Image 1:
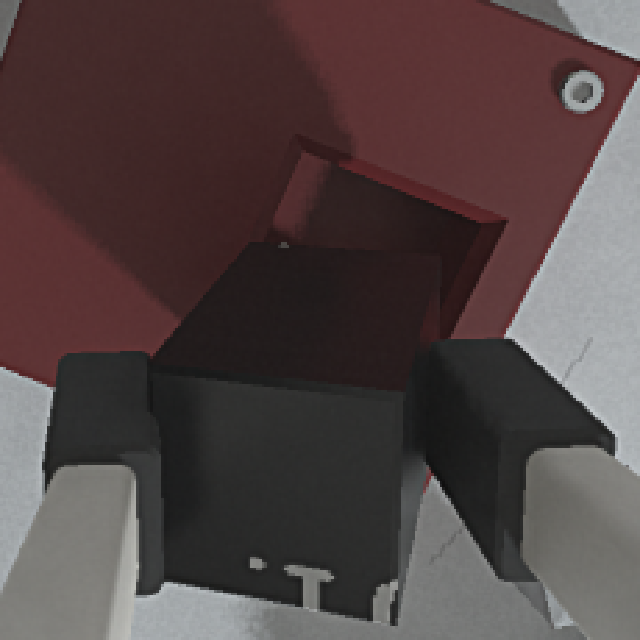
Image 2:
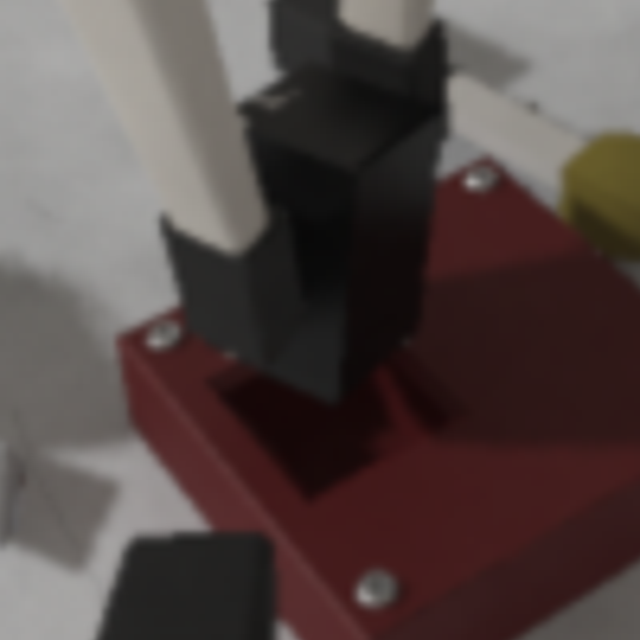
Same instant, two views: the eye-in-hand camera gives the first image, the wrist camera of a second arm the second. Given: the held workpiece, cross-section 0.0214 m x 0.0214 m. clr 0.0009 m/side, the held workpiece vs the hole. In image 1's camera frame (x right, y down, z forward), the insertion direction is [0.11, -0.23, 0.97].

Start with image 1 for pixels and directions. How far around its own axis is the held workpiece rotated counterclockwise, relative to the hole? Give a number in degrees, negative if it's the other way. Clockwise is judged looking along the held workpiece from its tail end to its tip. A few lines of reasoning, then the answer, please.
Across its tip, its midline runs from [257, 326] to [432, 344]
Matched to the hole, that would run from [263, 296] to [424, 375]
So it's rolled about 23° counterclockwise
Answer: 23
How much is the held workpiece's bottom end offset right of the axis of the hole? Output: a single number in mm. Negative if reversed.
-2.9
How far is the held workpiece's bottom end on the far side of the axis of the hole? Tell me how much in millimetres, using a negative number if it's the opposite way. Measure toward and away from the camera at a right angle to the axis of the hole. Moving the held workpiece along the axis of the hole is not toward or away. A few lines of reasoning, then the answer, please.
Image 1: tip at [342, 334], hole at [354, 277]
Image 2: tip at [313, 341], hole at [336, 396]
Let g be the gap along the axis, d the offset away from image 1's camera, and s the offset to the right in image 1
s ≈ -2.9 mm
In image 1 it looks 6.0 mm out along the axis: 0.31 g + 0.95 d + 0.03 s = 6.0
In image 2 it looks 7.7 mm out along the axis: 0.65 g + 0.29 d - 0.7 s = 7.7
Solving: g = 6.9 mm, d = 4.2 mm
Answer: 4.2
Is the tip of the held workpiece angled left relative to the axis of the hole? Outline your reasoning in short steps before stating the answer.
Tip at [342, 334]
30 mm back along its center line: [285, 461]
If it were straight, that would be at [366, 458]
The difference has a component of 80.9 px left
At about 11.41 px/mm, that's 80.9 / 11.41 = 7.1 mm
Its tail end leans asin(7.1 / 30) = 14° that way, so its tip points right
Answer: no
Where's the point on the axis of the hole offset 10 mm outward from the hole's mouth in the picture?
[362, 305]
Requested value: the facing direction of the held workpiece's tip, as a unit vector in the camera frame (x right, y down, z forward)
[0.34, -0.25, 0.91]
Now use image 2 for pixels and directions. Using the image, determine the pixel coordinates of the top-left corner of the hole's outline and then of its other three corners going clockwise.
[222, 381], [357, 312], [452, 411], [313, 488]
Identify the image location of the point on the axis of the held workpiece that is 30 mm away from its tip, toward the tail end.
[328, 151]
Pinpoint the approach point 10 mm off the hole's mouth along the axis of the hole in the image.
[334, 348]
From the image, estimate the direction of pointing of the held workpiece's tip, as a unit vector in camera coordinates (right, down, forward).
[-0.08, 0.84, 0.54]
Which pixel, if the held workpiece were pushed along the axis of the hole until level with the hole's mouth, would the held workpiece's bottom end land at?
[315, 374]
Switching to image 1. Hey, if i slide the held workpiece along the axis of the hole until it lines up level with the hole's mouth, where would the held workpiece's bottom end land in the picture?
[338, 314]
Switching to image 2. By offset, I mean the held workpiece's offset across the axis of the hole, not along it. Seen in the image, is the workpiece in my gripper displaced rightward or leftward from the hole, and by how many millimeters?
Leftward, 2.8 mm
